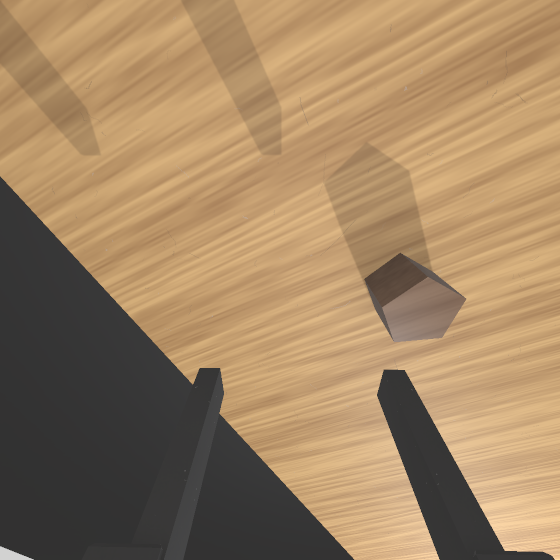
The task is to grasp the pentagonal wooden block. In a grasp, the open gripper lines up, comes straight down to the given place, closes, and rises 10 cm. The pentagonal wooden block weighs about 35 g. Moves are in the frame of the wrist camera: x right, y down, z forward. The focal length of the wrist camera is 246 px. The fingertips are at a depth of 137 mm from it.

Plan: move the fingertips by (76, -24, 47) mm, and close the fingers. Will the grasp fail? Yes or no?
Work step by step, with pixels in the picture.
Open fingertips: (338, 322) and (455, 323)
Their height above the table: 13 mm
Way in: clear.
The fingers overlap it by 24 mm from their tips.
Width at the pads: 33 mm
Once gripped, the pads press on it about 20° from head-on.
Weight: about 35 g
Center of mass: (408, 297), 20 mm horizontally from the middle of where it's gripped
The pads can hold that.
Answer: No
